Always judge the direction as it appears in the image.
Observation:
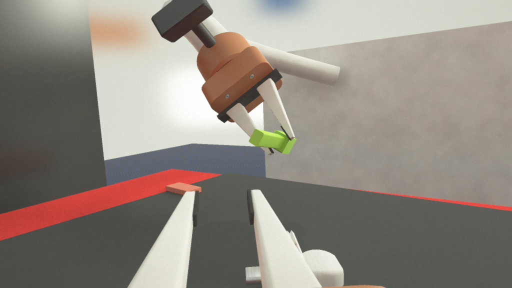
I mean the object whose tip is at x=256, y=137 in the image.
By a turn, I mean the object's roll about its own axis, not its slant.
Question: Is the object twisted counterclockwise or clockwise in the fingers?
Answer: counterclockwise
